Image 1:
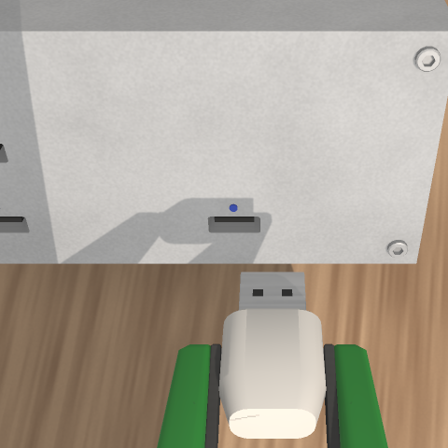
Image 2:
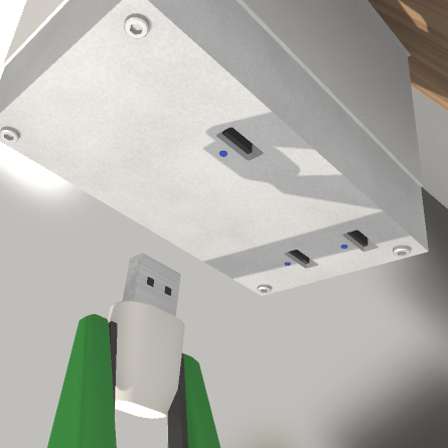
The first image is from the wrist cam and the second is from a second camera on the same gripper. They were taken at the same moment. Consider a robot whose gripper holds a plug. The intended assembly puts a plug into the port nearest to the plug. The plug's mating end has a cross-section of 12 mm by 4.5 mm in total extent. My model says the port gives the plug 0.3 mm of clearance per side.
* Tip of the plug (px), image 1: (272, 279)
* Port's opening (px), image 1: (234, 224)
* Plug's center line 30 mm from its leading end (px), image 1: (272, 412)
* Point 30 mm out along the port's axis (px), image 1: (228, 316)
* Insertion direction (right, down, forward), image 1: [0.00, -0.65, 0.76]
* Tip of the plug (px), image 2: (155, 265)
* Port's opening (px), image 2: (240, 144)
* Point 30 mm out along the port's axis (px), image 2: (232, 251)
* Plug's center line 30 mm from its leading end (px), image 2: (136, 399)
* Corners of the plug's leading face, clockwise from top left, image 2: (129, 257), (142, 252), (181, 273), (167, 278)
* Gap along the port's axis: 33.6 mm
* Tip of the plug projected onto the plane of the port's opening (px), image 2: (173, 148)
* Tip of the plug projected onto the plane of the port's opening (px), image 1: (272, 176)

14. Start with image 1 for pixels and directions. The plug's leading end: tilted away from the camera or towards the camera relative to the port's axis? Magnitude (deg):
0°

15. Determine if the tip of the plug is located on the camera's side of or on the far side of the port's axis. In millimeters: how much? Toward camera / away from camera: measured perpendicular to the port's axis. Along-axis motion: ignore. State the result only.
Camera's side, 14.5 mm
